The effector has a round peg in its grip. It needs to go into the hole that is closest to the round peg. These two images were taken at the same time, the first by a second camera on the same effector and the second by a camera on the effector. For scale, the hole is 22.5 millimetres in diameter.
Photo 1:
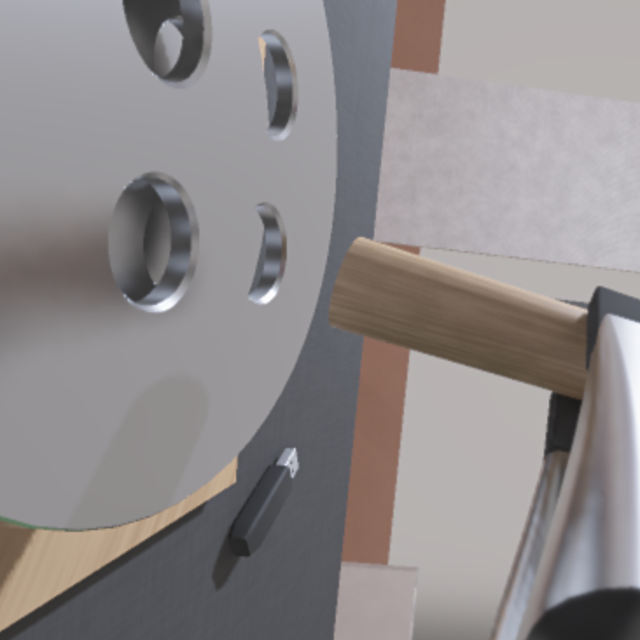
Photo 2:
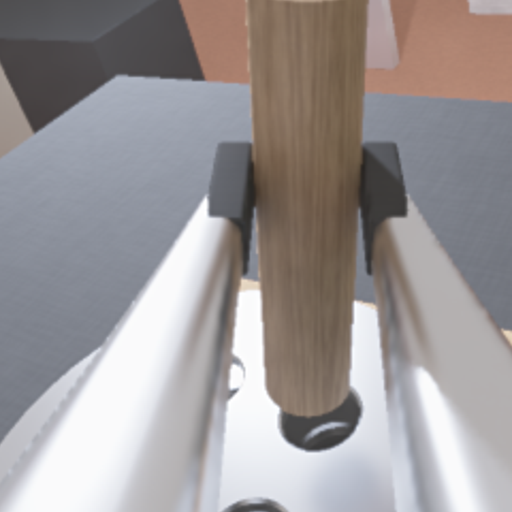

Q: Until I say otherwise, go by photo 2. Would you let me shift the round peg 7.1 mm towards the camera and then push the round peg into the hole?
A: Not yet. That move goes the wrong way. Swing the round peg's rear end 12° left and 4° away from the camera, pivoting on its tip. Shift the round peg 7.1 mm away from the camera. Then slide it straight in.
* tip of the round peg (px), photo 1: x=347, y=282
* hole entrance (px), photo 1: x=264, y=253
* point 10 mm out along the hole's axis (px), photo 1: x=307, y=258
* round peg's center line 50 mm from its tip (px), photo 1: x=550, y=344
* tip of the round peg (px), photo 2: x=307, y=380
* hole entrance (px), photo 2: x=319, y=413
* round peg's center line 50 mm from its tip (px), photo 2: x=307, y=222
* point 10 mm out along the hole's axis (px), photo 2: x=311, y=389
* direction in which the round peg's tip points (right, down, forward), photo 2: [0.00, 0.85, 0.53]
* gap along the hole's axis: 21.4 mm
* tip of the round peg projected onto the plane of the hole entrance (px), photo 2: x=324, y=434
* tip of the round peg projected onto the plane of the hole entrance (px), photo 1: x=251, y=271

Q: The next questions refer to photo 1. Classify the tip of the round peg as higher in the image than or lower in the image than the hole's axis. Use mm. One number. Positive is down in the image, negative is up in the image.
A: 4.5
